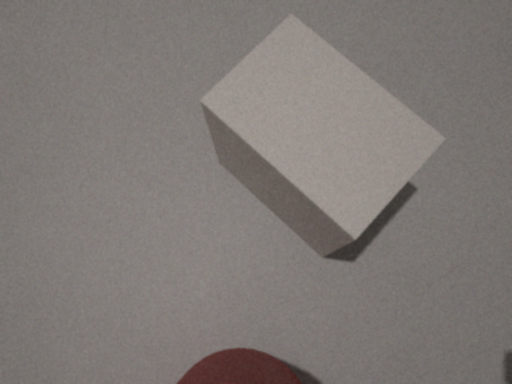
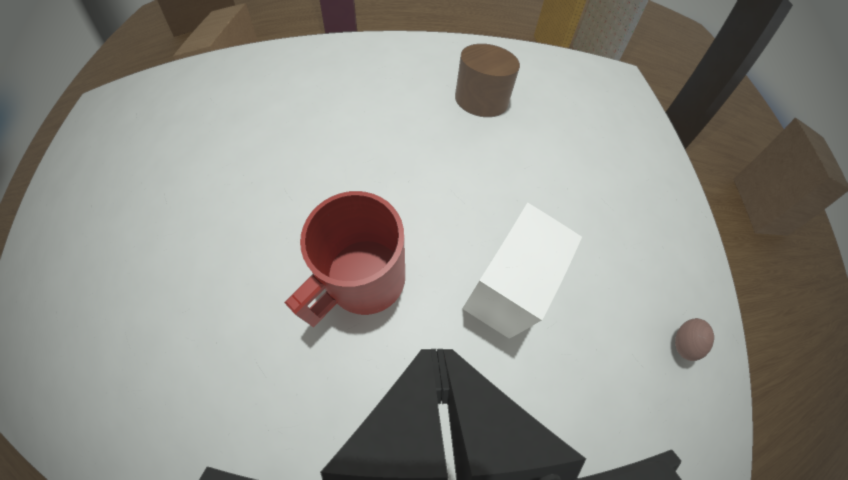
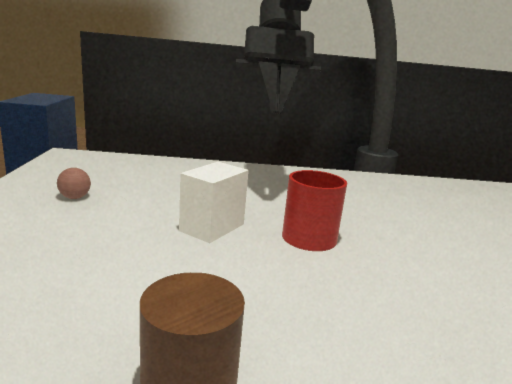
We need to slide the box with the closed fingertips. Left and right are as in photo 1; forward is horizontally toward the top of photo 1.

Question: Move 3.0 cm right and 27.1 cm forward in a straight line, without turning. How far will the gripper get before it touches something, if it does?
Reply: All the way
